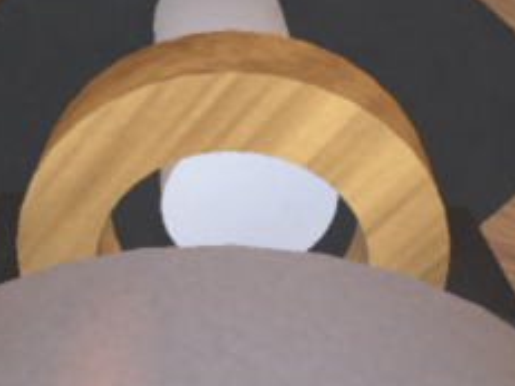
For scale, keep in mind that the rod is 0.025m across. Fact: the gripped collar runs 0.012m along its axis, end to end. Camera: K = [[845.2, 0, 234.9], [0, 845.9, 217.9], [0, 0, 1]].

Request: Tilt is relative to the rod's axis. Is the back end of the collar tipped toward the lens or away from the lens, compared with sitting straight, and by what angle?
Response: Toward the lens, 5°
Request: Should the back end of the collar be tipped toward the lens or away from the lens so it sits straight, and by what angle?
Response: Away from the lens, 5°
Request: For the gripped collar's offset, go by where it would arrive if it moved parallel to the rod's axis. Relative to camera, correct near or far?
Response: Far
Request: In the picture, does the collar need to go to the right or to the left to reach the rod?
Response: It needs to go to the right.
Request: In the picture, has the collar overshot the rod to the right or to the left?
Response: It has overshot to the left.
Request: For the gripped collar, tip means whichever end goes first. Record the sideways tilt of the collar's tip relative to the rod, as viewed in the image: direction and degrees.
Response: Right, 6°
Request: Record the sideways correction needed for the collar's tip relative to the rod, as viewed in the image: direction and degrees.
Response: Left, 6°
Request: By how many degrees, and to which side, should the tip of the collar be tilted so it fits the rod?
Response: 6° to the left
